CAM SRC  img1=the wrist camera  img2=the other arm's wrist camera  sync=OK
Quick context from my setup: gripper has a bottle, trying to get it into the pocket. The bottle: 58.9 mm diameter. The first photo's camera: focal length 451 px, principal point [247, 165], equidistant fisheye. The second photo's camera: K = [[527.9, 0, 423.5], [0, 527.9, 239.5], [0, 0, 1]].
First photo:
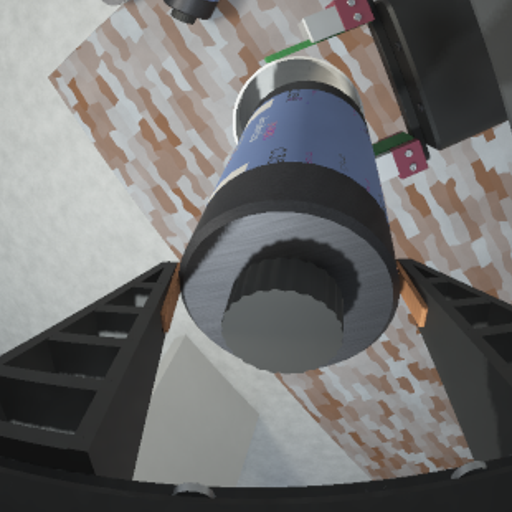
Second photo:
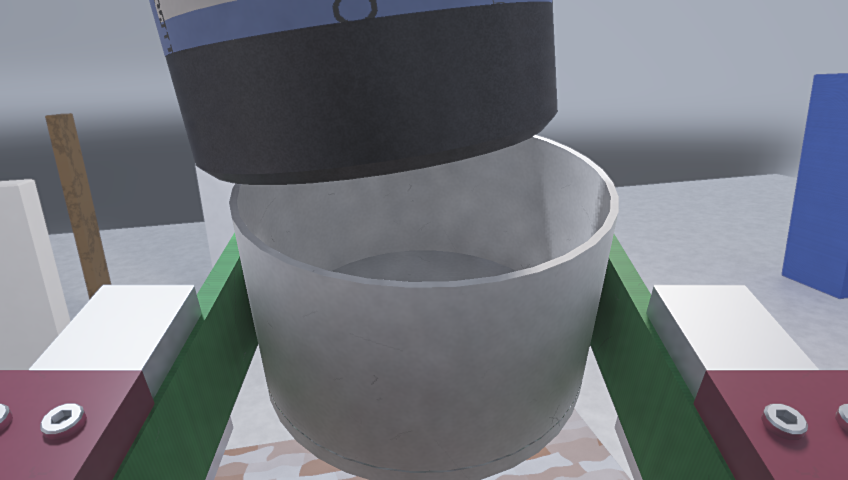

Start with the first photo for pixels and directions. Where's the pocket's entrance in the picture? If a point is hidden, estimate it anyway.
[299, 123]
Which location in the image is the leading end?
[307, 138]
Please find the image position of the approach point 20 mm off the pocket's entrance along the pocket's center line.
[302, 129]
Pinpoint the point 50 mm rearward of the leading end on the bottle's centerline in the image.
[302, 185]
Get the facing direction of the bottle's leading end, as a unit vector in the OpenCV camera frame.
[0.16, -0.41, 0.90]
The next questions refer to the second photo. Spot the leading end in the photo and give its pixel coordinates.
[380, 141]
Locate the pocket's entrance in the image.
[424, 178]
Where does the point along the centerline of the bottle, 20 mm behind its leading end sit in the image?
[360, 15]
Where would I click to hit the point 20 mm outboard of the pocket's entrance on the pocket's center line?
[424, 63]
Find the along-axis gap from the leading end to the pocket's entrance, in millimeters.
7.2 mm
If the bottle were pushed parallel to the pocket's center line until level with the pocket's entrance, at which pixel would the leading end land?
[382, 180]
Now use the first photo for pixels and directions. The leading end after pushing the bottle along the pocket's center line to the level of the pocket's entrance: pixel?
[306, 136]
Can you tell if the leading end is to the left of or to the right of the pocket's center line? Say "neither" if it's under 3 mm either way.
right
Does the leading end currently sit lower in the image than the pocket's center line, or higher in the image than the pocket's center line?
lower
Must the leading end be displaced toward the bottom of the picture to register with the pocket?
no
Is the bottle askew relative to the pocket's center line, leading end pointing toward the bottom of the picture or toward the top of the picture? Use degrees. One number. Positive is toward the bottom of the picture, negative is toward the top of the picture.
-11
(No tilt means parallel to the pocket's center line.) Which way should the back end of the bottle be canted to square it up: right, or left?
It should be canted right.
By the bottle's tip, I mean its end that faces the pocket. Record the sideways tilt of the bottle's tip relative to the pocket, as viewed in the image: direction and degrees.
Right, 7°
